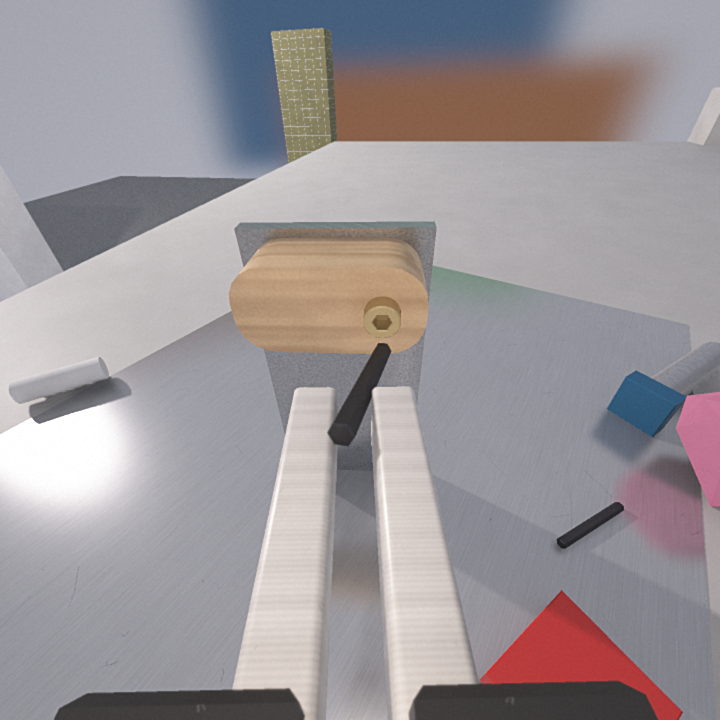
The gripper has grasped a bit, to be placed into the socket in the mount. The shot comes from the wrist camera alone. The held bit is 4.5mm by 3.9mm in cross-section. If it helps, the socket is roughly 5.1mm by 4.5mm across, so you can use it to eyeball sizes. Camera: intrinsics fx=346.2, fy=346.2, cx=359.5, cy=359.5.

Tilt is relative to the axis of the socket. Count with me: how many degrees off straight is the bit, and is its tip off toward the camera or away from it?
17 degrees, away from the camera.
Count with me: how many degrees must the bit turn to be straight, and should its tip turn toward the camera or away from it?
17 degrees, toward the camera.
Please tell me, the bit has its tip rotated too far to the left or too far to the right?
Too far to the right.
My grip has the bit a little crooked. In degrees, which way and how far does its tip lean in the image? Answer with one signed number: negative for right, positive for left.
-9°
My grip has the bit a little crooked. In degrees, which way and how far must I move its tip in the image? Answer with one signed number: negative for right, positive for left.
9°
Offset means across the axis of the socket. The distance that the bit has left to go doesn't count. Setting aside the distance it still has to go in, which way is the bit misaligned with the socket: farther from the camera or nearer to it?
Farther
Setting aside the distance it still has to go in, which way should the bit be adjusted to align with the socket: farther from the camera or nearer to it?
Nearer
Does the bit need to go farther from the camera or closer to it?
Closer to the camera, by 2.9 mm.
